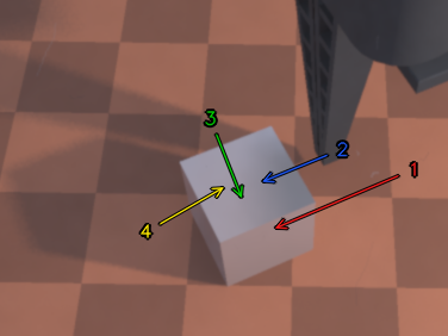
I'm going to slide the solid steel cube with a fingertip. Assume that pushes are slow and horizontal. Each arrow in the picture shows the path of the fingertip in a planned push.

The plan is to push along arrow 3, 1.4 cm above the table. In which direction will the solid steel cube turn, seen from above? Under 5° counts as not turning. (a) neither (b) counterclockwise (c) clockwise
a
